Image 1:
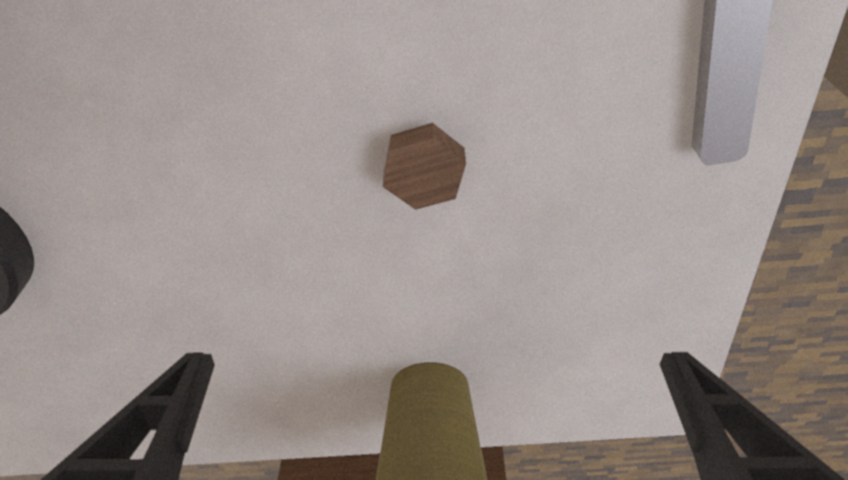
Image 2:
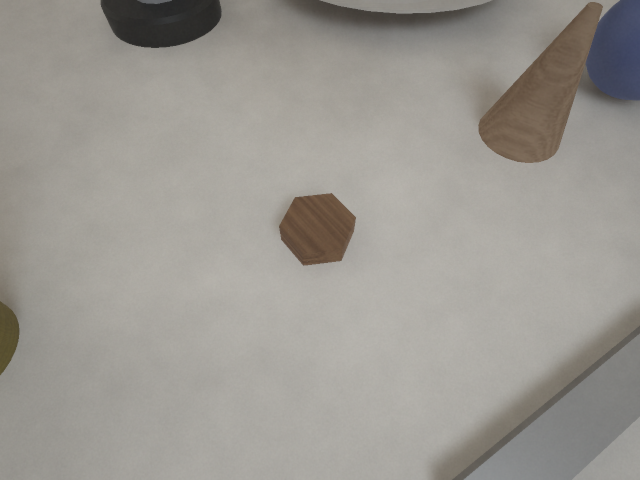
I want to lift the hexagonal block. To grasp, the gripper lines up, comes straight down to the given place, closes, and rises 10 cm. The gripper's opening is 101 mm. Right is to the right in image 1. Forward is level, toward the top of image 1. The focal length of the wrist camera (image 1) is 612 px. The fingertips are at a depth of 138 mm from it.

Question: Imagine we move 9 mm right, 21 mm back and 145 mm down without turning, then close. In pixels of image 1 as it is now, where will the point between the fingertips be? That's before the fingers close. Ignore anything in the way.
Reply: [450, 121]

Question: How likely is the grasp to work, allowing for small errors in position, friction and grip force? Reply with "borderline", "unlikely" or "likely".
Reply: unlikely
